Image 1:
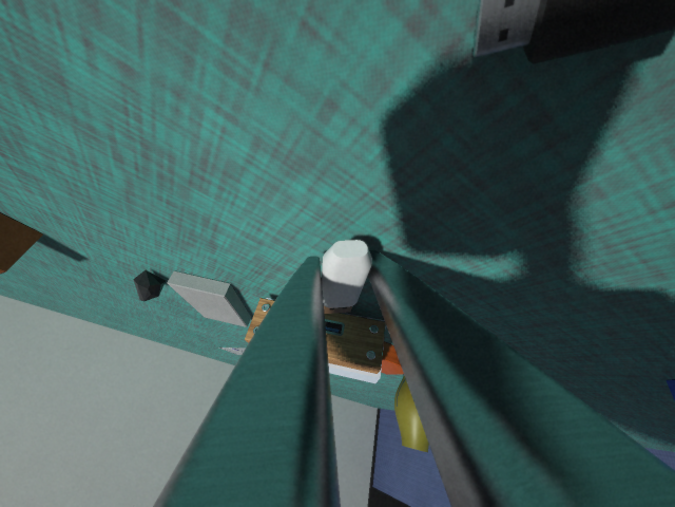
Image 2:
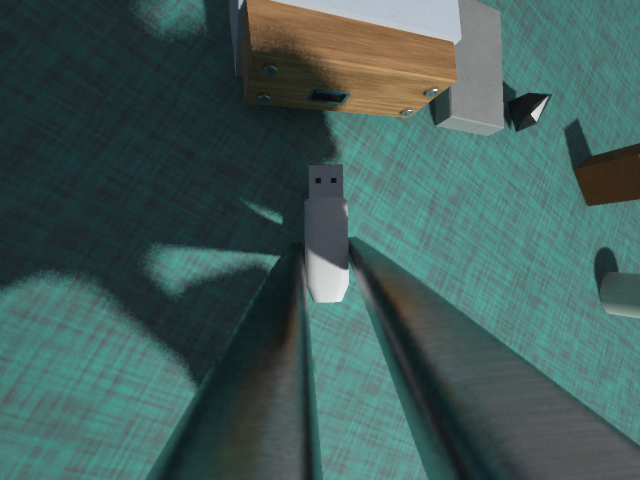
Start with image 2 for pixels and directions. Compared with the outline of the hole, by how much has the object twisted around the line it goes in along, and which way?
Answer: Anticlockwise, 18°.
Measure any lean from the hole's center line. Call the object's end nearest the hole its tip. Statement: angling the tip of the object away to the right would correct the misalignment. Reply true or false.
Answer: false
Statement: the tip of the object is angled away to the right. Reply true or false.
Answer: true
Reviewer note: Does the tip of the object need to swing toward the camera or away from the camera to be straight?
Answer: The tip needs to swing 2° toward the camera.
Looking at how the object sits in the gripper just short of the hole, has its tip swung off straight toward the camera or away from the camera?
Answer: Its tip has swung 2° away from the camera.
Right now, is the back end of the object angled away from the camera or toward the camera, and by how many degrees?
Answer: Toward the camera, 2 degrees
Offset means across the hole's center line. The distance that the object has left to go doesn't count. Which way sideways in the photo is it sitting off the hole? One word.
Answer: left
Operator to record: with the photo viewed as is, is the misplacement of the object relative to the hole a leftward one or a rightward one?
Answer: Leftward
